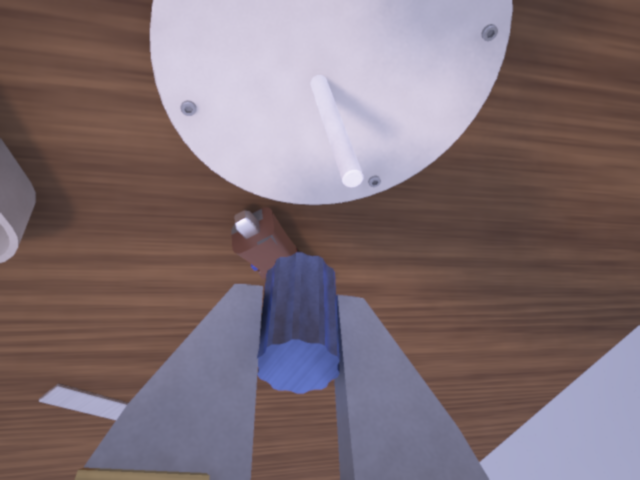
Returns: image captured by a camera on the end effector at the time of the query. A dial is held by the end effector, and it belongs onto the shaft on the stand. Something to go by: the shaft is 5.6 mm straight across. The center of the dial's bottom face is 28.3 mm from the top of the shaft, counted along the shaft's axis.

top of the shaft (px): [353, 179]
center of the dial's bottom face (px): [301, 279]
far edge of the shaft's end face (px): [354, 186]
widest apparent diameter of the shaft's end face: 19 px
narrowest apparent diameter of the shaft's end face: 14 px
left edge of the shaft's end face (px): [344, 182]
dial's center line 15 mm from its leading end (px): [299, 332]
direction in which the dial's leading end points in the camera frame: [0.00, -0.61, 0.79]
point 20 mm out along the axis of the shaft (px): [372, 233]
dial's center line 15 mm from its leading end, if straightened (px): [311, 338]
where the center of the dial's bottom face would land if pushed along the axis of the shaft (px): [285, 196]
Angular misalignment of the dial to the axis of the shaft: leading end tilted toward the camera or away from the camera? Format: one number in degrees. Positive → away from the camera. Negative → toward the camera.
10.2
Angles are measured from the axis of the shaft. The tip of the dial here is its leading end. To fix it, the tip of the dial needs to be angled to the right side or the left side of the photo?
It needs to be angled to the left side.
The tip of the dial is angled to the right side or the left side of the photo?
It is angled to the right side.
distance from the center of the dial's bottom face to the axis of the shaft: 18.0 mm
